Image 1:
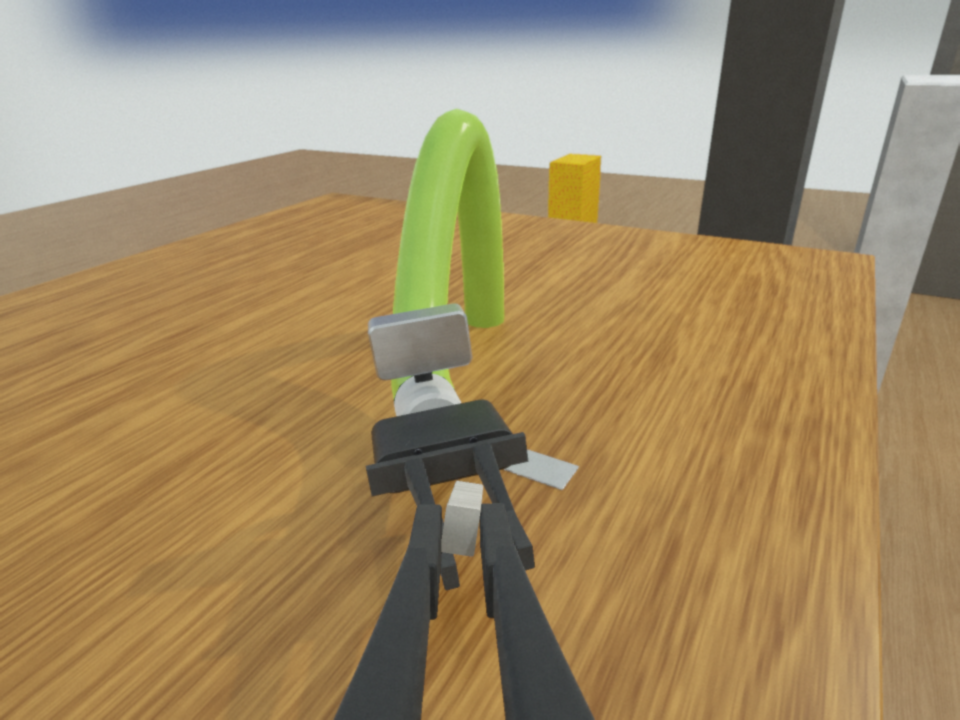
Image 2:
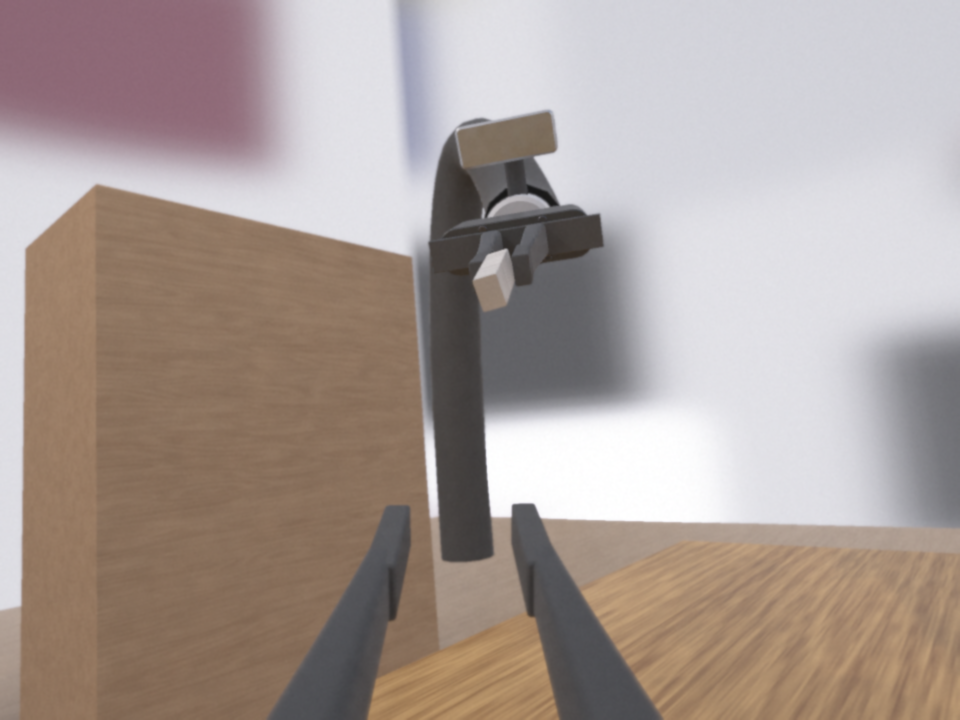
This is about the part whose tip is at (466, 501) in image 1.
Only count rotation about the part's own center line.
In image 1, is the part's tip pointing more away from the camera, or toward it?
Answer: Away

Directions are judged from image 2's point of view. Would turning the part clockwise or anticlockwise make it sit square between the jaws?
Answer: Clockwise

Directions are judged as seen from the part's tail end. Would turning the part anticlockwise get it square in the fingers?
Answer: Yes
